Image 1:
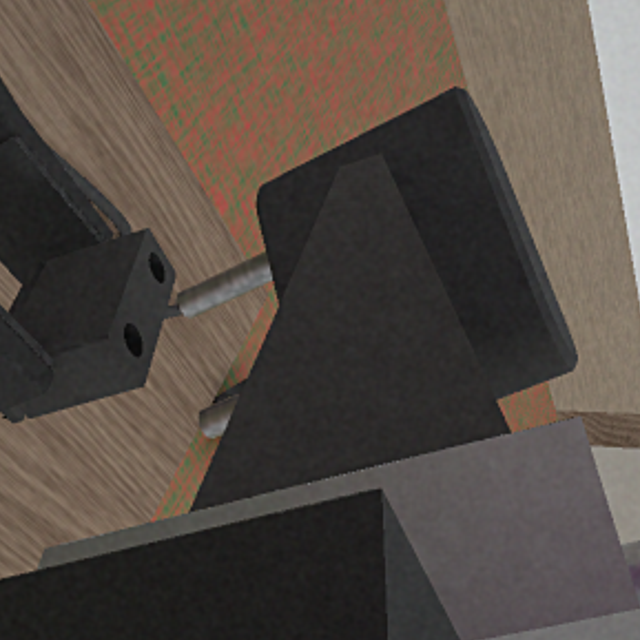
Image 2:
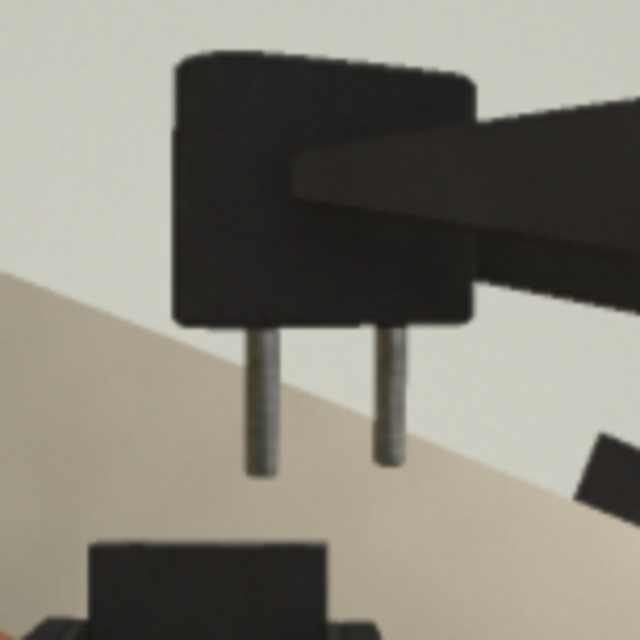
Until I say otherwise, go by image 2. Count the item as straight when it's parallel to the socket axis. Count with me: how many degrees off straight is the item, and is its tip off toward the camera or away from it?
9.2 degrees, away from the camera.
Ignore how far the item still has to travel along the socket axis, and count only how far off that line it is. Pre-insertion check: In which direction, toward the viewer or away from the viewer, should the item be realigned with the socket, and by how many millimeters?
Toward the viewer, 2.8 mm
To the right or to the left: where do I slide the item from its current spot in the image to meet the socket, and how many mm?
To the left, 14.9 mm
